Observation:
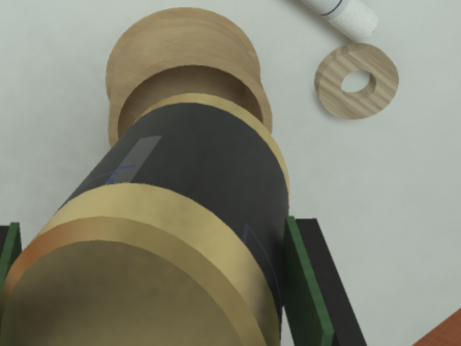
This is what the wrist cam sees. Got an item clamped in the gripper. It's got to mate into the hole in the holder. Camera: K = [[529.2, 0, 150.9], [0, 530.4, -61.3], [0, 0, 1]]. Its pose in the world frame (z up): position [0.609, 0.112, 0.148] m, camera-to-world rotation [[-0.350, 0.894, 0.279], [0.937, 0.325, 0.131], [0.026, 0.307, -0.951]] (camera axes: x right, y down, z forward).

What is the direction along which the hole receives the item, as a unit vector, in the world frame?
[0.00, 0.00, -1.00]
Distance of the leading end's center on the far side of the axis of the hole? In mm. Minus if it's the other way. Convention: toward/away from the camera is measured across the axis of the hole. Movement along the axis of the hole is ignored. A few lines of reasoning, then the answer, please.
Leading end at [203, 174], hole at [190, 129]
Gap along the axis ≈ 23.3 mm
Pushed straight in, it lands at [192, 112]
Its miss has a component of 16.4 px towards the camera
Scale that way ≈ 3.08 px/mm
Offset = 16.4 / 3.08 = 5.3 mm
Answer: -5.3
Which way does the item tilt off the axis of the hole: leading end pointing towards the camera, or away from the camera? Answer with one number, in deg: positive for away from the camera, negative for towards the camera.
19
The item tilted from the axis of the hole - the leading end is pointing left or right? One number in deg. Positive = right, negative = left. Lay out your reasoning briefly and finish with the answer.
Leading end at [203, 174]
30 mm back along its center line: [171, 251]
If it were straight, that would be at [223, 298]
The difference has a component of 44.3 px left
At about 5.65 px/mm, that's 44.3 / 5.65 = 7.8 mm
Its rear end leans asin(7.8 / 30) = 15° that way, so its leading end points right
Answer: 15
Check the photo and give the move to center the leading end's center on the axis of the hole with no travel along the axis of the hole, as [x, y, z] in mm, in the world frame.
[5.3, 1.4, 0.0]
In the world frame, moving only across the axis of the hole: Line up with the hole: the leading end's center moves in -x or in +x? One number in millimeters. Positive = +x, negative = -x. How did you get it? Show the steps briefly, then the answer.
Move right ≈ -1.4 mm, along [-0.49, 0.87, 0.00]
Move away from the camera ≈ 5.3 mm, along [0.87, 0.49, 0.00]
x: -1.4 × -0.49 + 5.3 × 0.87 = 5.3 mm
Answer: 5.3
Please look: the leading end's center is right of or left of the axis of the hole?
right
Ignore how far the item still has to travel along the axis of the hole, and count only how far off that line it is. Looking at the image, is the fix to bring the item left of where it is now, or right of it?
The fix is to bring it left.
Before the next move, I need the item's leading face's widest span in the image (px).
159
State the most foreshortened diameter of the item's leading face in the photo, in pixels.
139
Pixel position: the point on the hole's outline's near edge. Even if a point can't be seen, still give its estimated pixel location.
[180, 65]
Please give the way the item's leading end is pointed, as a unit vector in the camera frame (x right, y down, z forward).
[0.28, -0.03, 0.96]
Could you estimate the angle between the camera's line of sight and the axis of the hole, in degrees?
38
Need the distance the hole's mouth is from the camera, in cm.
15.6 cm
